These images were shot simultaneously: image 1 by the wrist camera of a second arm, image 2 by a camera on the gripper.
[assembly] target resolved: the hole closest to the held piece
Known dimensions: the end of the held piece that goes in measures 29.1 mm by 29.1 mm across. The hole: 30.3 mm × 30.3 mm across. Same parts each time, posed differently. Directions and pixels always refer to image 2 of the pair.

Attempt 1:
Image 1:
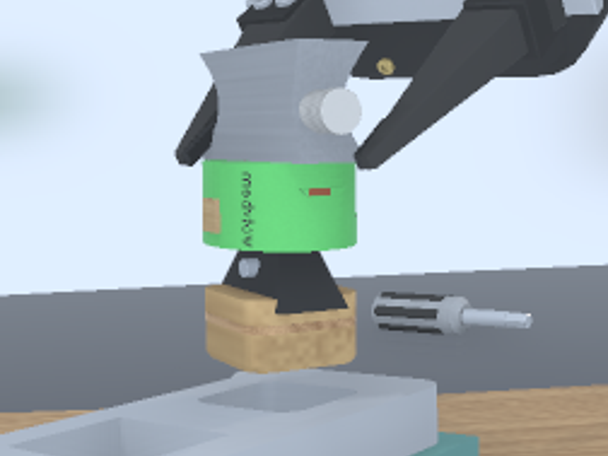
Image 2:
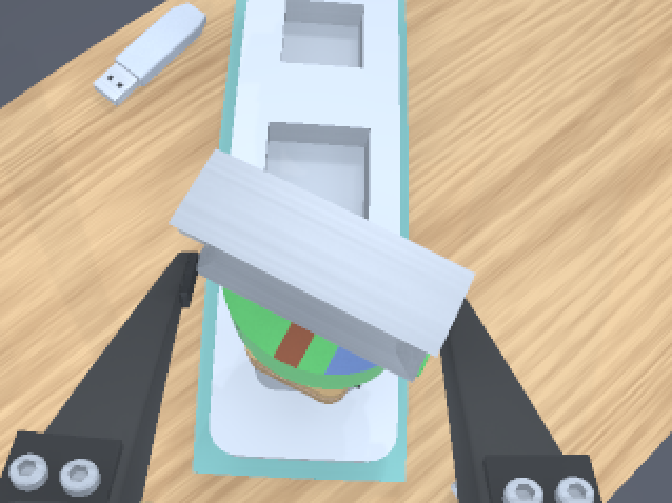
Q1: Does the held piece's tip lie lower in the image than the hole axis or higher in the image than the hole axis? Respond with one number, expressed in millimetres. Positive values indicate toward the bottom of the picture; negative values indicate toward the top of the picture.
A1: +2
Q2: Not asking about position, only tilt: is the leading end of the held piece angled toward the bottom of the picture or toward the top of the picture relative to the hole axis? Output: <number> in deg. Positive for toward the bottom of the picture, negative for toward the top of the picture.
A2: +2
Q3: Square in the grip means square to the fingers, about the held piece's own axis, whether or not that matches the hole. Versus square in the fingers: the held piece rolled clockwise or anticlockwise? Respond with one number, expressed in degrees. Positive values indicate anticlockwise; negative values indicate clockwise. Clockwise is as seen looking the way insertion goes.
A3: -25
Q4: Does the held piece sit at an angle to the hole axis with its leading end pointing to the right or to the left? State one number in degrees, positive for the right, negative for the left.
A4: +3
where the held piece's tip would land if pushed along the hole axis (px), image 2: (311, 346)
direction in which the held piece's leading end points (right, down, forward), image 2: [-0.02, 0.28, 0.96]
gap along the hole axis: 9 mm

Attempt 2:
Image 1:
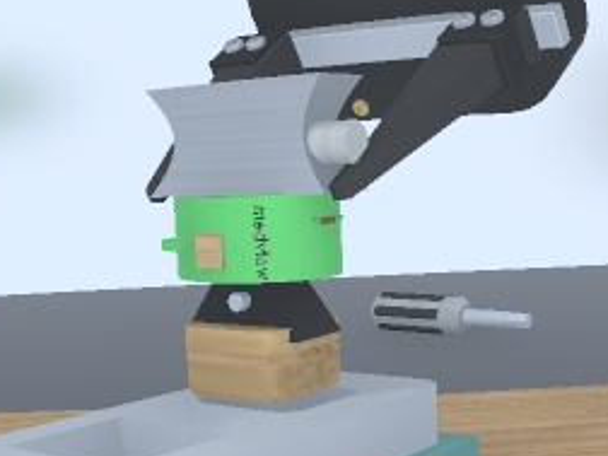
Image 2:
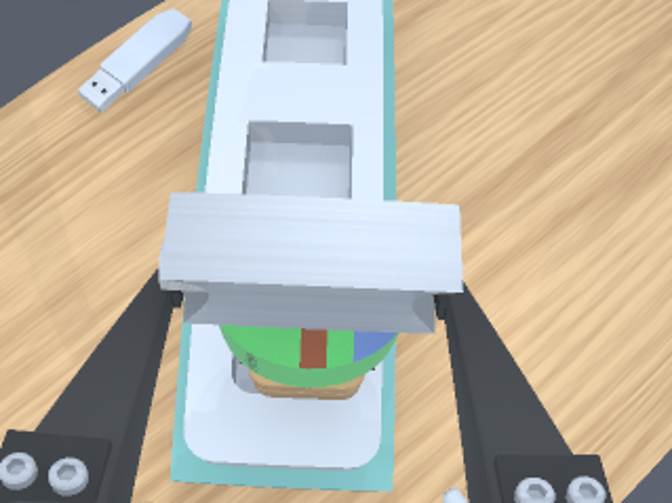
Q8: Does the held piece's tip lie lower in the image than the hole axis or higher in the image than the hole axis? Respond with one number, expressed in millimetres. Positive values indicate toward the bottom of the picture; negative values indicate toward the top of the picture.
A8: +2
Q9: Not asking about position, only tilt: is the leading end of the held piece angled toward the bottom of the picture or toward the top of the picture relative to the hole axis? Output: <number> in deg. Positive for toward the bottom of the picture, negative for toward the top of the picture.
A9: +2
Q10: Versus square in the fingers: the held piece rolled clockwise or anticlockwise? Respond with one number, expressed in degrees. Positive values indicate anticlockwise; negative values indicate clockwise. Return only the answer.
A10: 0
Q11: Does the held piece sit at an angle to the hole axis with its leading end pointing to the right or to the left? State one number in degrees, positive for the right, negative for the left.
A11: 0
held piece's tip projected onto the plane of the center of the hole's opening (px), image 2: (307, 348)
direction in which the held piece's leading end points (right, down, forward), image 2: [-0.03, 0.32, 0.95]
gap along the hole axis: 1 mm
